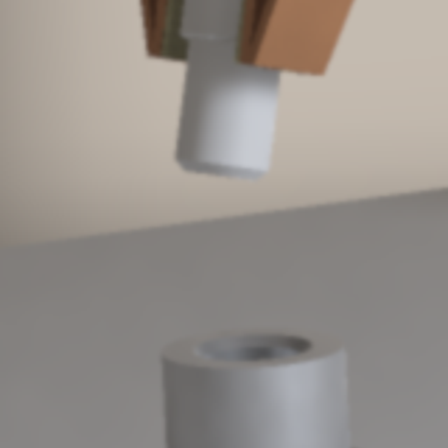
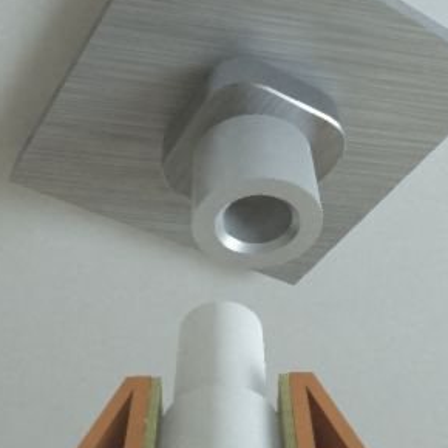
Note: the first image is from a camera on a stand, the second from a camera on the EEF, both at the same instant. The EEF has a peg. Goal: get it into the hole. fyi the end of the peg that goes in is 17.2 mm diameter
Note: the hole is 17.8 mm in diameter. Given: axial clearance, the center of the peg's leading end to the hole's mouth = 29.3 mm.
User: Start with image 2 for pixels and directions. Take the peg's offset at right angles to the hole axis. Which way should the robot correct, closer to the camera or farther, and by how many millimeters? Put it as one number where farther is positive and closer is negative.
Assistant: +2 mm
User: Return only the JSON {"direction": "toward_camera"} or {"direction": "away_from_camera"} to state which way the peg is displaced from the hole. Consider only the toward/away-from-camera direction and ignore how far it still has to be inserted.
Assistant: {"direction": "toward_camera"}
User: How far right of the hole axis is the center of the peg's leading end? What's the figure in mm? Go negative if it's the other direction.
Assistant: -9
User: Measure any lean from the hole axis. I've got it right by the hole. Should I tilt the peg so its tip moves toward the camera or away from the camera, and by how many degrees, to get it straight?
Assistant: Tip toward the camera, 13.4°
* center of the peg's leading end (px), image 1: [220, 176]
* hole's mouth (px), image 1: [252, 347]
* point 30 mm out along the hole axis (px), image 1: [243, 178]
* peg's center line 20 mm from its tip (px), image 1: [233, 65]
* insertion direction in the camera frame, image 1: [0.05, 1.00, -0.01]
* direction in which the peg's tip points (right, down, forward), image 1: [-0.13, 0.98, -0.16]
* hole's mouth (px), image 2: [257, 225]
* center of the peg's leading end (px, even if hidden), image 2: [220, 327]
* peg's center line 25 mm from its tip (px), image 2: [220, 432]
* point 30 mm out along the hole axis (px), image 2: [266, 334]
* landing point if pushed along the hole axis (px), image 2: [218, 221]
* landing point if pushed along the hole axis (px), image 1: [228, 338]
